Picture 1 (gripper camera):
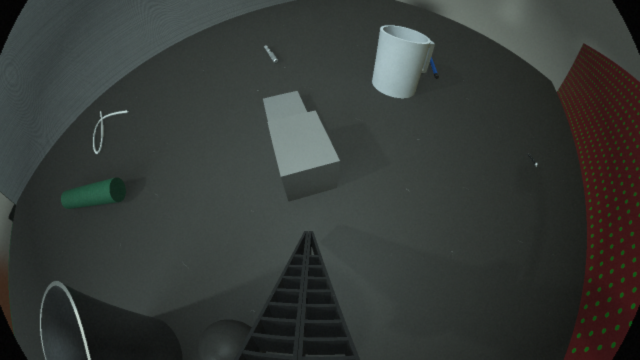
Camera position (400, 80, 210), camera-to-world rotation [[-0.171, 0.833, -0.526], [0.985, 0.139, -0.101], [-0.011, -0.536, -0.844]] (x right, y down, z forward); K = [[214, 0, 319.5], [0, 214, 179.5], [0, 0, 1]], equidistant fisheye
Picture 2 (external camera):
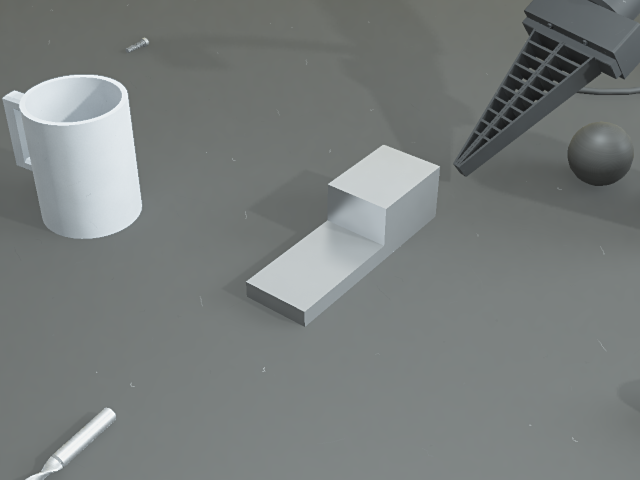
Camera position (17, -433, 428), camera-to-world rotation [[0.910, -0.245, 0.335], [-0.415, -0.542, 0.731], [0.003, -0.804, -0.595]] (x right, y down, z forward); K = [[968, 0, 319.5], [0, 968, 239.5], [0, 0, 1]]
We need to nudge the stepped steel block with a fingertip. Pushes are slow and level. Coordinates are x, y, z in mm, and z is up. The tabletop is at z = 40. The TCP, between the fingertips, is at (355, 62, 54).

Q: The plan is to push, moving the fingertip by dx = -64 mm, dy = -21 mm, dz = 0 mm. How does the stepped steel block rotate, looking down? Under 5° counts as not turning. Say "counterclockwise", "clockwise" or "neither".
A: neither
